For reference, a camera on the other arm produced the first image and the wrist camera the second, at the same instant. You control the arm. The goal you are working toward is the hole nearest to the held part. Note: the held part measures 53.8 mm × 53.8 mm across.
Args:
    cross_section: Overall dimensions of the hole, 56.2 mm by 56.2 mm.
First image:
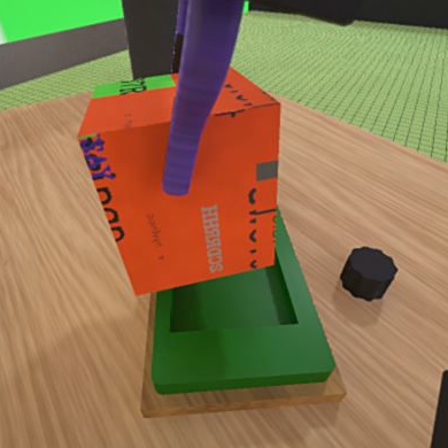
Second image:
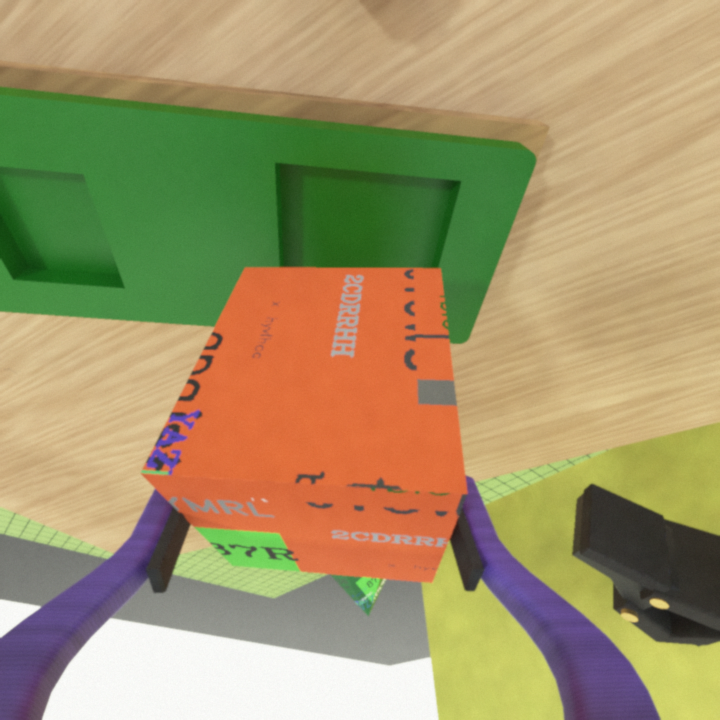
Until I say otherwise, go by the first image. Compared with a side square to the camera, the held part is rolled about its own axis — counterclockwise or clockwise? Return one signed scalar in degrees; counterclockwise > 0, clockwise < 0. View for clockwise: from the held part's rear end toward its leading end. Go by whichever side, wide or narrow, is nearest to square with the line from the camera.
4
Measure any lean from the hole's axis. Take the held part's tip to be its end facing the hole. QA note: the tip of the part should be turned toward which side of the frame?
Left
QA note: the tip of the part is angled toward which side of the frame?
Right
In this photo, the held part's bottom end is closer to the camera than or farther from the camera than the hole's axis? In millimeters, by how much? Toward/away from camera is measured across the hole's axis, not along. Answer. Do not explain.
1.8 mm farther
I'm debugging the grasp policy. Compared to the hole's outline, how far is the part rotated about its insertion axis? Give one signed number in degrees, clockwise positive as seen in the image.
-8°
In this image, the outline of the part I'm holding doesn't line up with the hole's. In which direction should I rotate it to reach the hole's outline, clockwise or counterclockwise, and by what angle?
Clockwise, 8°.
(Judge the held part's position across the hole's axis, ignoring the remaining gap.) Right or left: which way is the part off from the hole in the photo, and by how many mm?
Left, 15.6 mm
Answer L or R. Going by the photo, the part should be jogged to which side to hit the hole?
R
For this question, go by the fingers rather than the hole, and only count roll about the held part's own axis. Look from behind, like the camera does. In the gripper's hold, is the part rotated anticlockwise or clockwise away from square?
It's rotated anticlockwise by 8 degrees.
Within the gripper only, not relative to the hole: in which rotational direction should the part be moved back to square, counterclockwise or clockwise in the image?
Clockwise
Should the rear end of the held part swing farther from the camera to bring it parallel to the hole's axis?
no
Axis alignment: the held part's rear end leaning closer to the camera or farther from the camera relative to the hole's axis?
farther
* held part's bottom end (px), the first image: (194, 236)
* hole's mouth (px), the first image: (227, 275)
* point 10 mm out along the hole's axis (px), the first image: (228, 262)
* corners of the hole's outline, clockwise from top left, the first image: (172, 238), (270, 233), (298, 323), (169, 332)
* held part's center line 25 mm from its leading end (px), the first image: (187, 188)
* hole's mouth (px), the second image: (360, 258)
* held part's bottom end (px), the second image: (346, 339)
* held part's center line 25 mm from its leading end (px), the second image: (337, 400)
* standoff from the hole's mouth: 26.2 mm
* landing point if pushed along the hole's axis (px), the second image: (347, 295)
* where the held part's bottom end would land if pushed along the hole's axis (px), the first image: (196, 272)
